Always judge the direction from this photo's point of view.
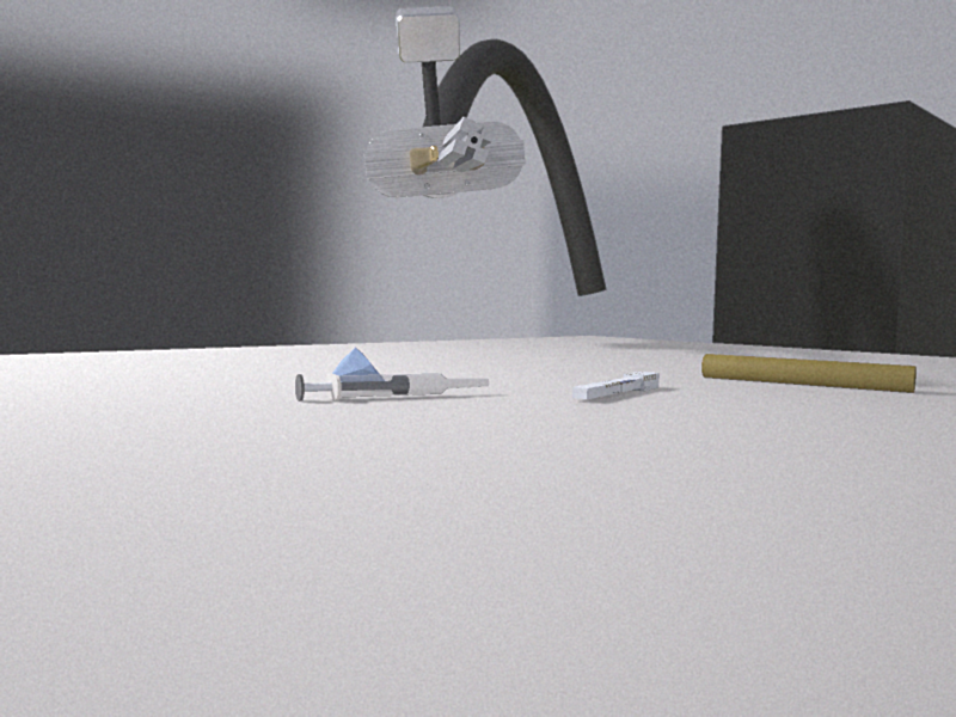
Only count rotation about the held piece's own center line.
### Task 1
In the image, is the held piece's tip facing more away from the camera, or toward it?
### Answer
toward

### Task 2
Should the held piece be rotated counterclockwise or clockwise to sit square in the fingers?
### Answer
counterclockwise

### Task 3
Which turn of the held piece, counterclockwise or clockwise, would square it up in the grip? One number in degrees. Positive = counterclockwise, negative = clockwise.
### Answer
25
